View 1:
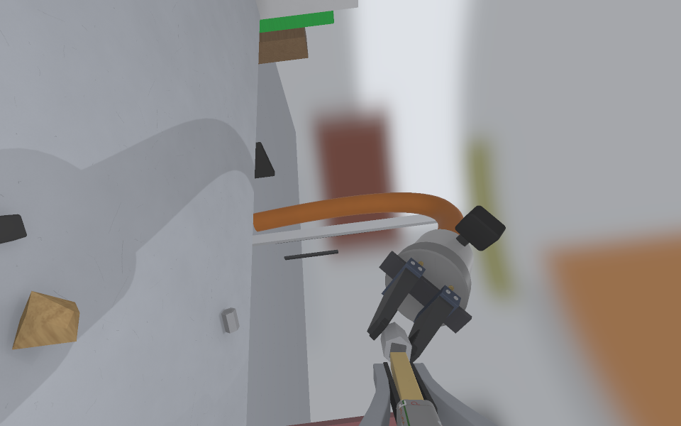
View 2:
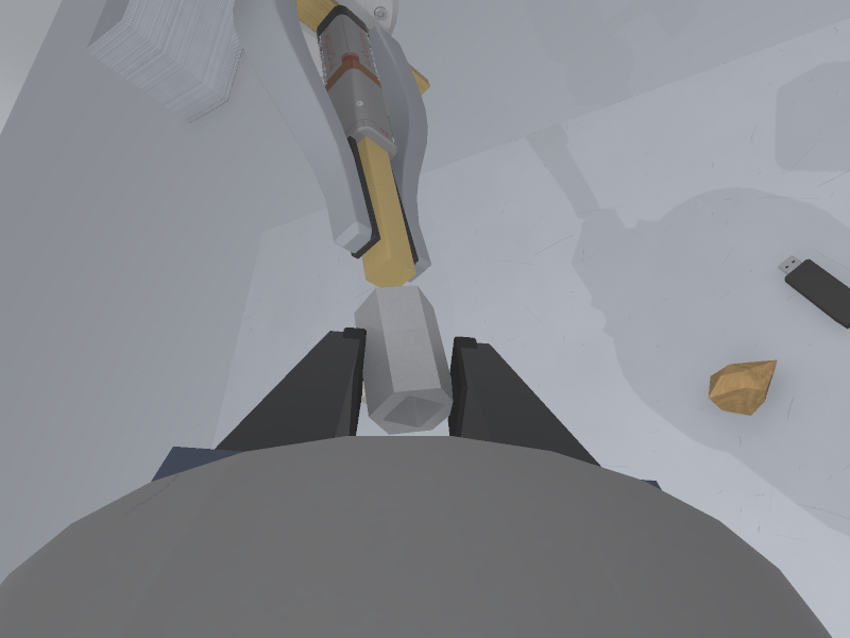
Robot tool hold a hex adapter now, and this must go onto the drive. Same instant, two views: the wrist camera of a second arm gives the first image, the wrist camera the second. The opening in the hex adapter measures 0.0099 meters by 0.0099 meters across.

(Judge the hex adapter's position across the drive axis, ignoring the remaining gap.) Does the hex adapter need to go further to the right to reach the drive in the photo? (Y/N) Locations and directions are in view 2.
Y
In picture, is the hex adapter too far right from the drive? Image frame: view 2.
No
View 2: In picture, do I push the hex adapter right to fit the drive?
Yes
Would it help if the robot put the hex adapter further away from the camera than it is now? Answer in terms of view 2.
Yes
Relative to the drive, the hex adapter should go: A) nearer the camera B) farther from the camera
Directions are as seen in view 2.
B
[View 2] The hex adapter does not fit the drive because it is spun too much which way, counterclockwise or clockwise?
counterclockwise
